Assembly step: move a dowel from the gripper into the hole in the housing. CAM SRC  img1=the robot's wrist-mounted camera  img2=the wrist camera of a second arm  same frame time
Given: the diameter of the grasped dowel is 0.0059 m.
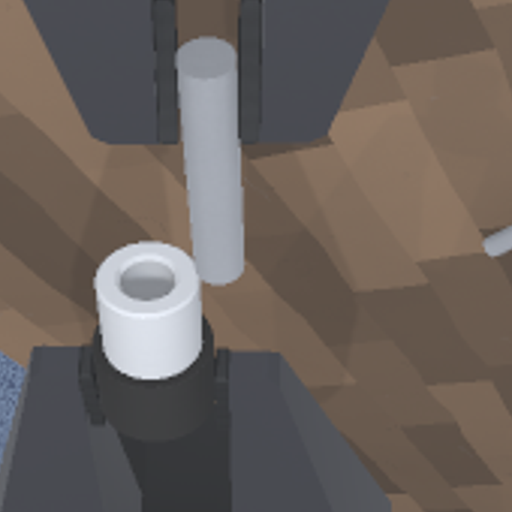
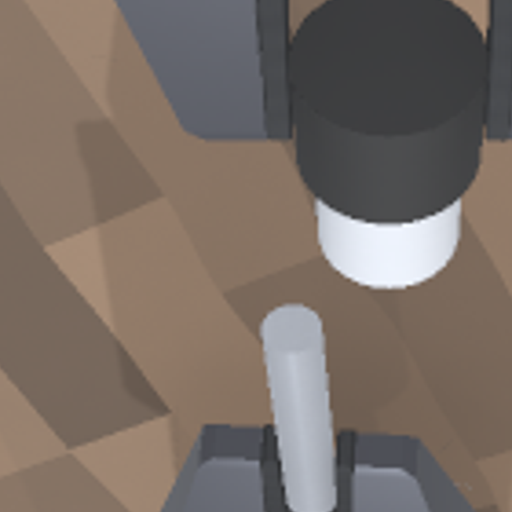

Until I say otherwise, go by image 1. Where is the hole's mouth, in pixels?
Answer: (147, 277)
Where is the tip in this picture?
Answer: (219, 265)
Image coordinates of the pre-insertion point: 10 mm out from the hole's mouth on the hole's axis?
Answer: (142, 219)
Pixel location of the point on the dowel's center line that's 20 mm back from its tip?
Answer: (211, 144)
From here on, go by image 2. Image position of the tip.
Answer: (291, 328)
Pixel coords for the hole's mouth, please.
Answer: (388, 231)
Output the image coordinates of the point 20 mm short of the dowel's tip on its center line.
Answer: (305, 440)
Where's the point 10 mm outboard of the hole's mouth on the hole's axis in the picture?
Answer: (388, 290)
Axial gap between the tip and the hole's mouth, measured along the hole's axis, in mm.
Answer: 8.3 mm
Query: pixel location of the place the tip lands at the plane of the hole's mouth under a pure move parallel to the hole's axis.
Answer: (286, 281)
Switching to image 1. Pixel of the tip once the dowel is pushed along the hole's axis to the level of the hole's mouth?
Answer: (220, 312)
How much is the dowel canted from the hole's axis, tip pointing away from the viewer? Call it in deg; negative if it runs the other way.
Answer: +5.0
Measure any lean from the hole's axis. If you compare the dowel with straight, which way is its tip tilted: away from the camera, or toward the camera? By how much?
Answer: Away from the camera, 5.0 degrees
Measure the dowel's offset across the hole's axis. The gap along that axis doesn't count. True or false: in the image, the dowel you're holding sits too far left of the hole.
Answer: False
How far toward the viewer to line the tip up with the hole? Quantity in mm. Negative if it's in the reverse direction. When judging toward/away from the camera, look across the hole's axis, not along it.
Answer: -6.6
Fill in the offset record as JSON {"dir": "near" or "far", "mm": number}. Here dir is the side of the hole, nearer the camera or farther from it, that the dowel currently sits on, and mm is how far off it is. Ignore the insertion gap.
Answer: {"dir": "near", "mm": 6.6}
